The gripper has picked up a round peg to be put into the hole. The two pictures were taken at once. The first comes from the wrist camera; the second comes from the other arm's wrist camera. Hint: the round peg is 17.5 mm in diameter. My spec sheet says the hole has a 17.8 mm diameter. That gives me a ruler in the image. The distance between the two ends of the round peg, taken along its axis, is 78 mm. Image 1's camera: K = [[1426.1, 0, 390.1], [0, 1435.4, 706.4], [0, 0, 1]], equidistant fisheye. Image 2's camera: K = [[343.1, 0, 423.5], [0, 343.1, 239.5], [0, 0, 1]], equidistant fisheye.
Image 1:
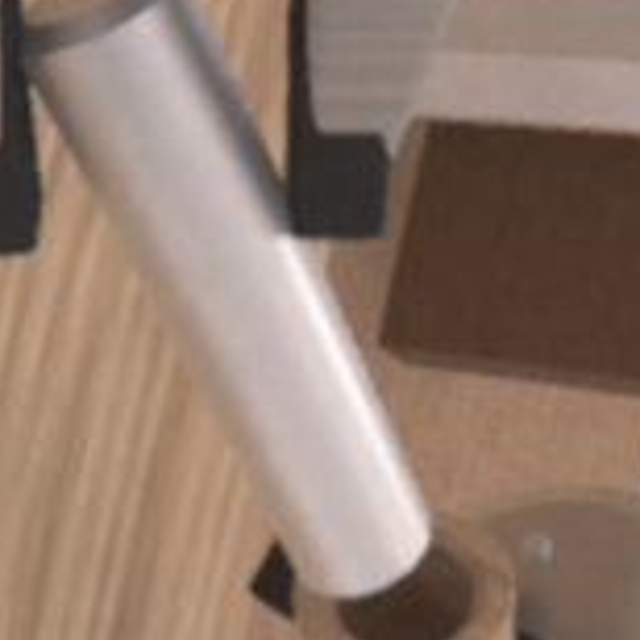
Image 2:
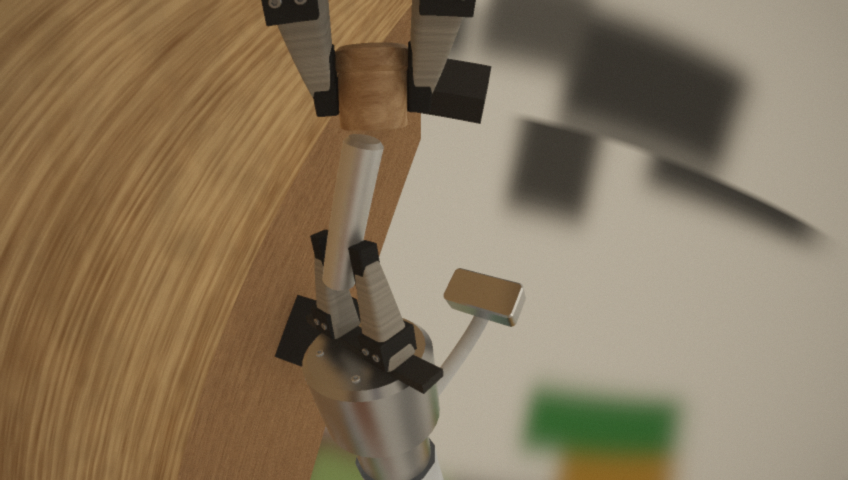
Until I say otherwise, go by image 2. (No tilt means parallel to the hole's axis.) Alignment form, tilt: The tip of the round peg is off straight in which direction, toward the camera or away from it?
The tip is off straight by 7° toward the camera.
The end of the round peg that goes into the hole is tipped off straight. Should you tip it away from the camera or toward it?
away
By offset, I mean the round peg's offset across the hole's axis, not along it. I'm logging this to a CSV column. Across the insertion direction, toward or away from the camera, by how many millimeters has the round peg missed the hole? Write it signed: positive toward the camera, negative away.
-1.7
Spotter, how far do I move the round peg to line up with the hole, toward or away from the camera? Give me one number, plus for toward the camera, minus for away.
+1.7 mm
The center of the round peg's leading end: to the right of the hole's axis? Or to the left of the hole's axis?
Left
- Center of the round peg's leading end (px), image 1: [367, 553]
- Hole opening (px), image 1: [403, 588]
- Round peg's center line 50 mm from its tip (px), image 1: [205, 221]
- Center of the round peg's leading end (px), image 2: [364, 138]
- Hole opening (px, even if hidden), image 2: [373, 126]
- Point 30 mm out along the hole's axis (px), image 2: [376, 194]
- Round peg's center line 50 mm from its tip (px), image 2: [345, 238]
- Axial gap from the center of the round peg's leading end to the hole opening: 5.3 mm
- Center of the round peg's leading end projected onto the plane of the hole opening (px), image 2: [364, 126]
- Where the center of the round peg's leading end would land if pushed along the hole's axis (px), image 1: [370, 579]
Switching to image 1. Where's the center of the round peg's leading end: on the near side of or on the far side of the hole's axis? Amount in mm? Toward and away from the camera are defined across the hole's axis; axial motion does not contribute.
Far side, 1.8 mm
